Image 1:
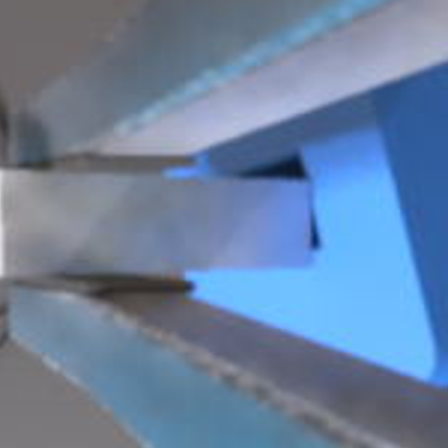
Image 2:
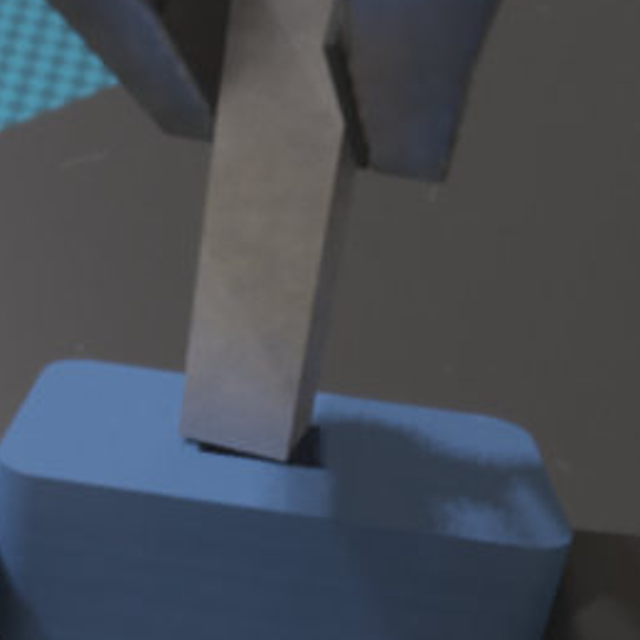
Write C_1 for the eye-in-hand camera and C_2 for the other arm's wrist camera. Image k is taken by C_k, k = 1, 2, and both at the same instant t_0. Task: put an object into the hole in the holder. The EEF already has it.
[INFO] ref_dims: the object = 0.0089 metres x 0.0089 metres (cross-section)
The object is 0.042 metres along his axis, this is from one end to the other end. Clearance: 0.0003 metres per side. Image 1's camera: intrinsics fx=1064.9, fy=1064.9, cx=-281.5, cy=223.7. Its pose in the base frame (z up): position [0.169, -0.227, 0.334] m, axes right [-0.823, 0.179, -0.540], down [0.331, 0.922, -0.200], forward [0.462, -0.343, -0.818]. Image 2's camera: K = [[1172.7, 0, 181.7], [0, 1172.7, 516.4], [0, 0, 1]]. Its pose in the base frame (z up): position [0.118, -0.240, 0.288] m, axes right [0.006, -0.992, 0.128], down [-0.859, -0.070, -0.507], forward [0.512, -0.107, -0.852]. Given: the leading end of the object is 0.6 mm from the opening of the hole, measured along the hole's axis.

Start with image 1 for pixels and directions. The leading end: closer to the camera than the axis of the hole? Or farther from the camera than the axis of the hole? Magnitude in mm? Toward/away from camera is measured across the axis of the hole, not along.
Closer, 0.7 mm

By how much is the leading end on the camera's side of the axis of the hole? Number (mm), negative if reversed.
0.7

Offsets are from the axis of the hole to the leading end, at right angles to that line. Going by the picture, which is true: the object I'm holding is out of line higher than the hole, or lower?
lower

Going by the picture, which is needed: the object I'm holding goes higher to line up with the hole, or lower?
higher

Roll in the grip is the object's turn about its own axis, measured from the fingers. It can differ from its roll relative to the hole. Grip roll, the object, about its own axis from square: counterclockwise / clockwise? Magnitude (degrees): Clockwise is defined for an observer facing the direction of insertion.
Counterclockwise, 1°

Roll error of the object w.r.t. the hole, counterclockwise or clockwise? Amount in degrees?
Clockwise, 13°

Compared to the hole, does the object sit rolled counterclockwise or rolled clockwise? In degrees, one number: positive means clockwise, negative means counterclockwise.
13
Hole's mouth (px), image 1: (267, 211)
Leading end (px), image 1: (269, 225)
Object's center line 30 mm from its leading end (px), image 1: (61, 224)
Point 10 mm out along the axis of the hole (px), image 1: (203, 211)
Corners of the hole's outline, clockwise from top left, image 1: (219, 180), (297, 156), (318, 245), (237, 264)
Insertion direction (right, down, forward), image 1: [0.89, 0.00, 0.46]
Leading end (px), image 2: (246, 427)
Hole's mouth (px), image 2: (264, 435)
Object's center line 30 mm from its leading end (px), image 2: (306, 38)
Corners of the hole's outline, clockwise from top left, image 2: (211, 406), (320, 422), (321, 467), (202, 450)
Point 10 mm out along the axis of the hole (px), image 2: (282, 319)
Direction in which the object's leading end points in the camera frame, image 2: [-0.11, 0.87, 0.47]
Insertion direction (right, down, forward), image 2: [-0.11, 0.88, 0.46]
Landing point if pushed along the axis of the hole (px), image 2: (245, 434)
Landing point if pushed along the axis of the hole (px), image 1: (273, 225)
